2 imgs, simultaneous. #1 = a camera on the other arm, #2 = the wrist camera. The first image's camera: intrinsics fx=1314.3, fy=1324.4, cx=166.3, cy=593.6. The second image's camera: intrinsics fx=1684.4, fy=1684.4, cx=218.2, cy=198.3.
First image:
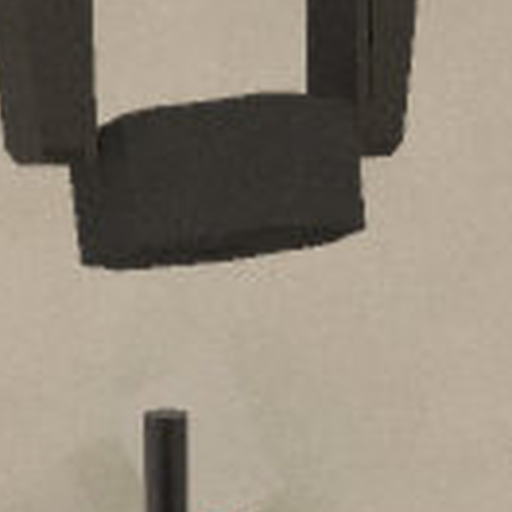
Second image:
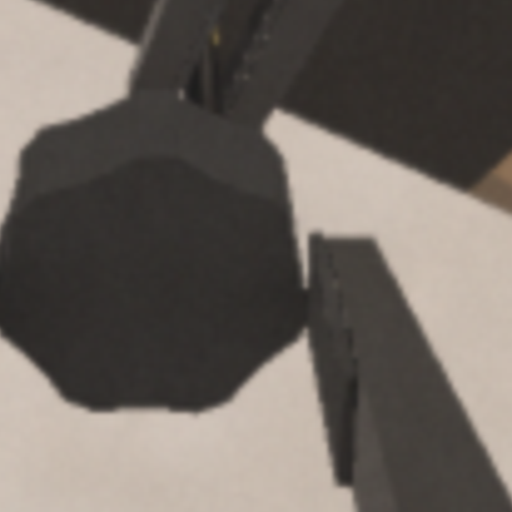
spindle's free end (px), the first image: [166, 413]
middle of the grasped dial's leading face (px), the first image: [222, 250]
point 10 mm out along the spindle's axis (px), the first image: [166, 327]
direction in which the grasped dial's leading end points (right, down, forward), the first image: [0.12, 0.98, 0.16]
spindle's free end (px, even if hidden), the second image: [211, 167]
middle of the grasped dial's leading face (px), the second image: [149, 221]
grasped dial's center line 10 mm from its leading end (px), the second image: [151, 274]
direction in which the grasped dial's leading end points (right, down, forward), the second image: [-0.06, -0.54, 0.84]
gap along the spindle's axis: 18 mm
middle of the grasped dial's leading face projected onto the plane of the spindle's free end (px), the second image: [149, 168]
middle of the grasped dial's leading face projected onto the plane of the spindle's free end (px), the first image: [220, 407]

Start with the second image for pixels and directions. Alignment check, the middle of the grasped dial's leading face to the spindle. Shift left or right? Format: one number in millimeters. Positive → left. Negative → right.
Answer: -7

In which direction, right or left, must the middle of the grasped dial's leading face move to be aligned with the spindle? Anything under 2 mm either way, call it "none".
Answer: right

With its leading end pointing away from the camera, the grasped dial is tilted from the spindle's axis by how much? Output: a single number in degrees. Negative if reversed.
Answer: -13
